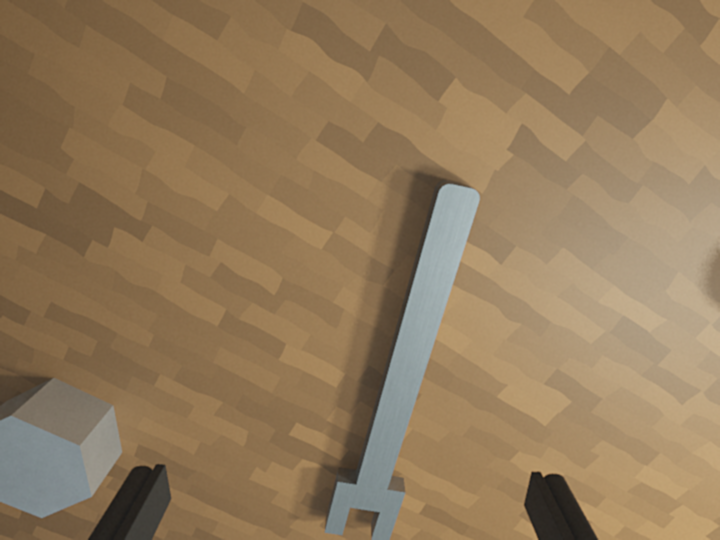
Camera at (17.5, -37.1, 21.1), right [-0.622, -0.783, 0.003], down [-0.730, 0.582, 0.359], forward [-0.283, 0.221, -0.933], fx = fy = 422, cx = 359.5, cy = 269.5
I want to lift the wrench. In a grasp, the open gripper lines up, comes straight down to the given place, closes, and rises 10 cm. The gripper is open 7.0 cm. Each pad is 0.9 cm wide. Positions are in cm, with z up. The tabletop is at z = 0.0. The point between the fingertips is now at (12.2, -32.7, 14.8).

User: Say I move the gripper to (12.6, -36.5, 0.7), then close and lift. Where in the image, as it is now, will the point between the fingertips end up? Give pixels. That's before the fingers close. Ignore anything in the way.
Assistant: (410, 200)

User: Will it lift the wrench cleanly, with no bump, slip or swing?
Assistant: No

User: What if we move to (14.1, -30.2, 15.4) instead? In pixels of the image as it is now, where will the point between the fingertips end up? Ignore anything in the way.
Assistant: (178, 508)

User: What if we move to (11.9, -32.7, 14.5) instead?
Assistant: (357, 477)

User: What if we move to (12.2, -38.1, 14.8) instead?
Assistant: (601, 331)

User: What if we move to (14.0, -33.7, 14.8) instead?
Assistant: (330, 394)

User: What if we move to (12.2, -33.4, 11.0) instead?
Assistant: (372, 356)

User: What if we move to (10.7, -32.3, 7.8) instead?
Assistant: (371, 351)
